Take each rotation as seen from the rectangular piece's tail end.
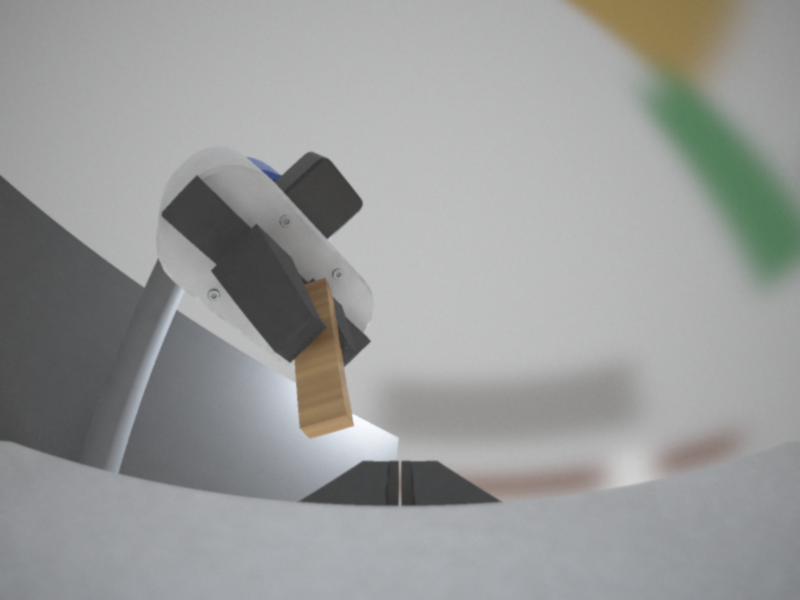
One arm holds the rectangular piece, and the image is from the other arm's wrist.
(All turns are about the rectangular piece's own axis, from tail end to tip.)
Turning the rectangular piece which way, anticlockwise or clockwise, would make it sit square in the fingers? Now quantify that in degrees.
clockwise, 17°
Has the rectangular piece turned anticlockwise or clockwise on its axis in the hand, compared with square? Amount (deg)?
anticlockwise, 17°
